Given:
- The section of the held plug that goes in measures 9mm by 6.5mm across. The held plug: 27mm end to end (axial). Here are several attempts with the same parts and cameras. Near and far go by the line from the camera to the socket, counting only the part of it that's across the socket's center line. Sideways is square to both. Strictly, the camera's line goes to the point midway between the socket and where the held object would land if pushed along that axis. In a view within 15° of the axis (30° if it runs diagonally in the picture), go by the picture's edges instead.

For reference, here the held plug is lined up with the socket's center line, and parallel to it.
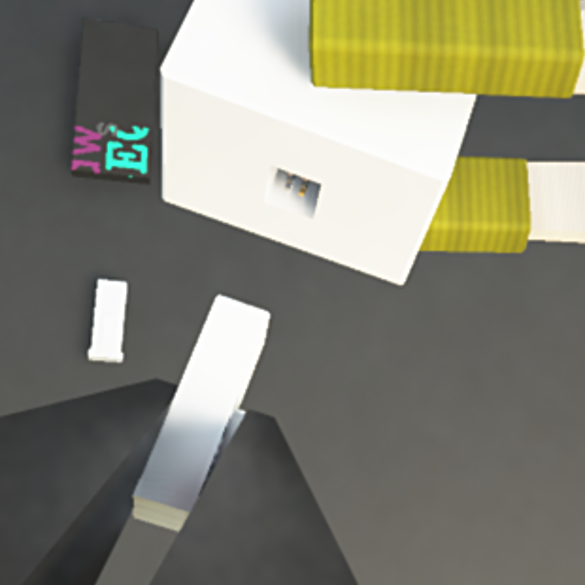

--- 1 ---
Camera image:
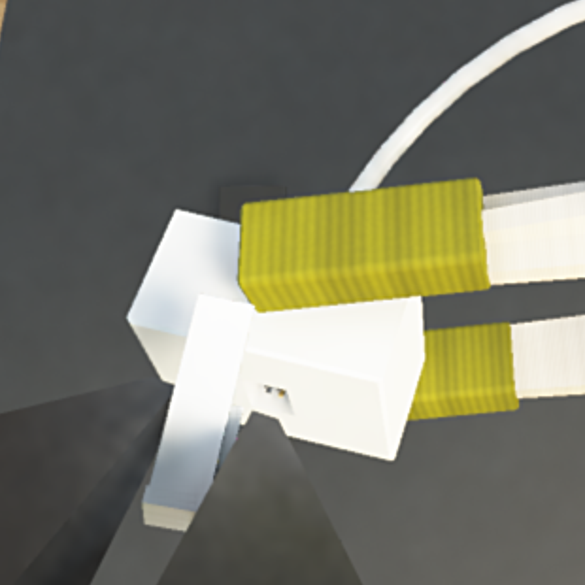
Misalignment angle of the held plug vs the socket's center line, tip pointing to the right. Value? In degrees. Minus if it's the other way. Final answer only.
-8
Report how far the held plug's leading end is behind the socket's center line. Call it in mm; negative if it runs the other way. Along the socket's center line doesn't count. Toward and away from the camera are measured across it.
-26.3
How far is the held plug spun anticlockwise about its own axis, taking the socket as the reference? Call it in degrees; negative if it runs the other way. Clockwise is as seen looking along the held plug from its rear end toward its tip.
-14
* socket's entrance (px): [268, 398]

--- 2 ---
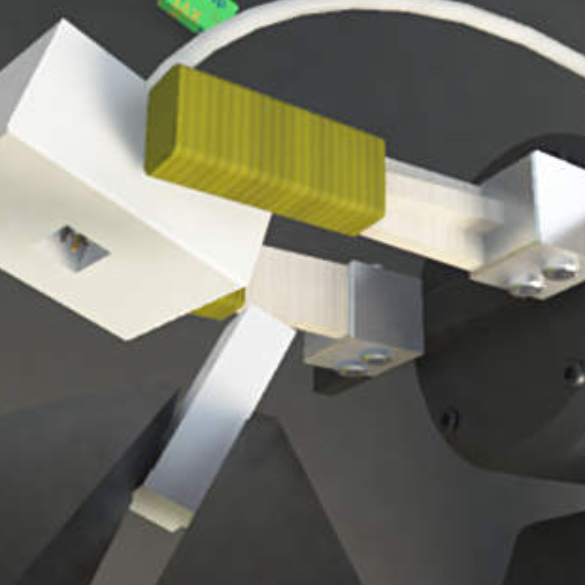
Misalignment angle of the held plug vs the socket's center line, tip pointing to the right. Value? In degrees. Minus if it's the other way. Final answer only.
+10
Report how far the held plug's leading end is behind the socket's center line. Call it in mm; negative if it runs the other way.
-16.5
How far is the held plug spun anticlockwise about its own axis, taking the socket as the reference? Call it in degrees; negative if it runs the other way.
+16
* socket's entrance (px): [71, 250]
